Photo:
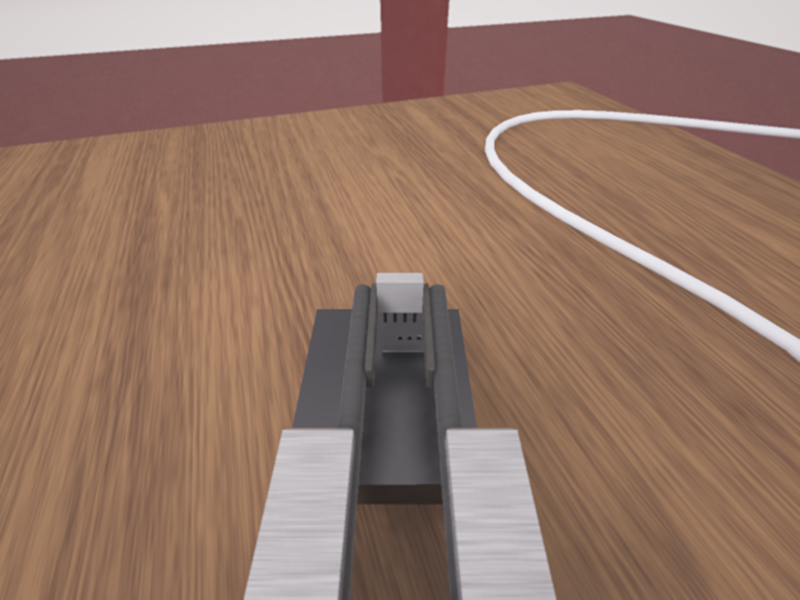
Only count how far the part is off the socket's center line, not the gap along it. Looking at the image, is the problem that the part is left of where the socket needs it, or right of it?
It's left of it.

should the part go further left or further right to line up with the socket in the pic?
further right
